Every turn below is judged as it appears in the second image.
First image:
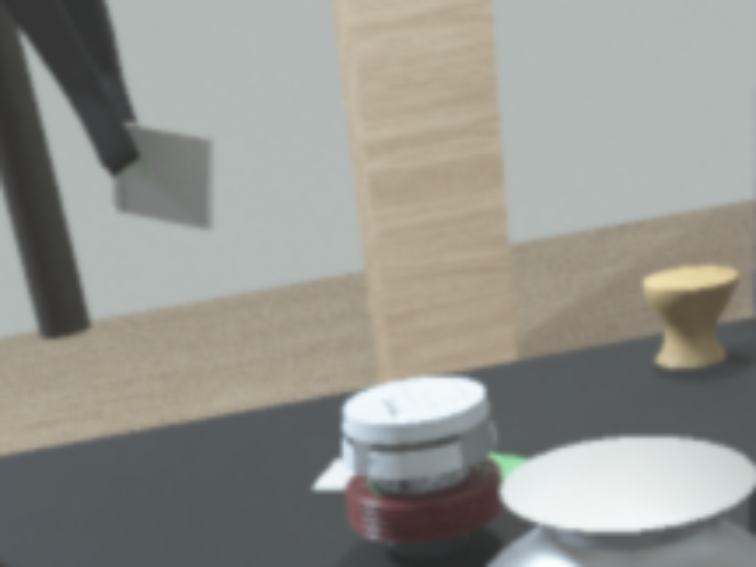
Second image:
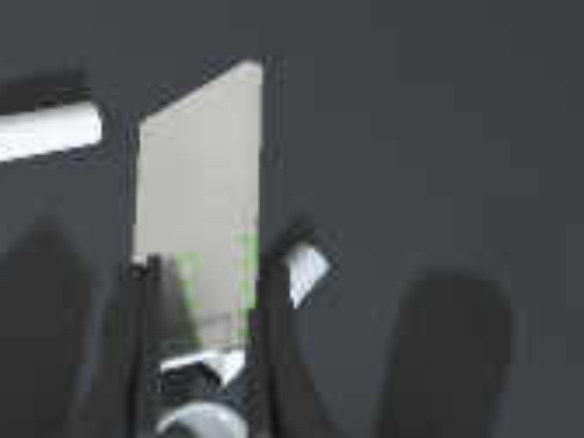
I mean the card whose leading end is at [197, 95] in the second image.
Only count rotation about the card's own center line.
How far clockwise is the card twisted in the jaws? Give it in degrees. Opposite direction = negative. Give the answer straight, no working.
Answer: 32
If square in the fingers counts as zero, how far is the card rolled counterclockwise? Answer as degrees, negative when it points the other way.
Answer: -32
